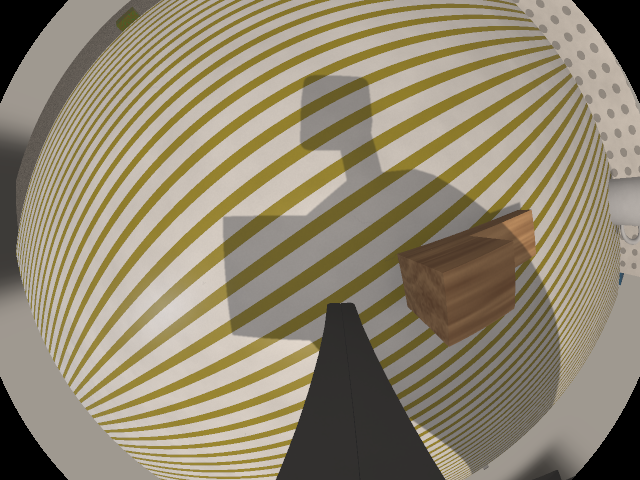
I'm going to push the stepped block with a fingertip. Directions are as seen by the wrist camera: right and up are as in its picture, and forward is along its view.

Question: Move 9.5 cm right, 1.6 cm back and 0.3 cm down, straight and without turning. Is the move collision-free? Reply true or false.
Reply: false

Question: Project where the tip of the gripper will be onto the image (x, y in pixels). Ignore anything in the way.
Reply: (514, 301)

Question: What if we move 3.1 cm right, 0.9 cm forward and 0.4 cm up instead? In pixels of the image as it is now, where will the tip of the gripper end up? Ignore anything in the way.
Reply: (398, 291)

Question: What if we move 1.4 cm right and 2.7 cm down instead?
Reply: (366, 355)

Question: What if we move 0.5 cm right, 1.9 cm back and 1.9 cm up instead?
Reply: (360, 271)

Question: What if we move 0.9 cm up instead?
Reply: (340, 285)

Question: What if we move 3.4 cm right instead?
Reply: (410, 302)

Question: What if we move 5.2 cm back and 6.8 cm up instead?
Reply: (357, 86)

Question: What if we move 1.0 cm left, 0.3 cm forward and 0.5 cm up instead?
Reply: (318, 293)
